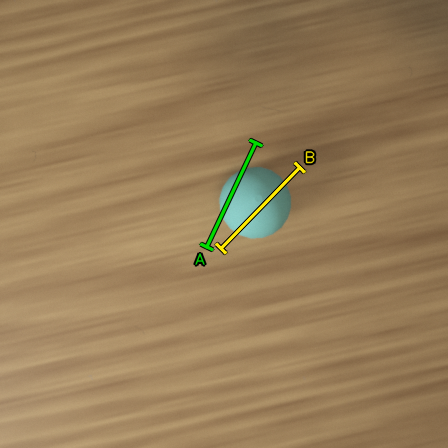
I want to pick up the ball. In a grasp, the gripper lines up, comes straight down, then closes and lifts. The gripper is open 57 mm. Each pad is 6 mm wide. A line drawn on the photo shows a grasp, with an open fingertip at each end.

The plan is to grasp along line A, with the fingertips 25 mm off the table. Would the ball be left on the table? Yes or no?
Yes
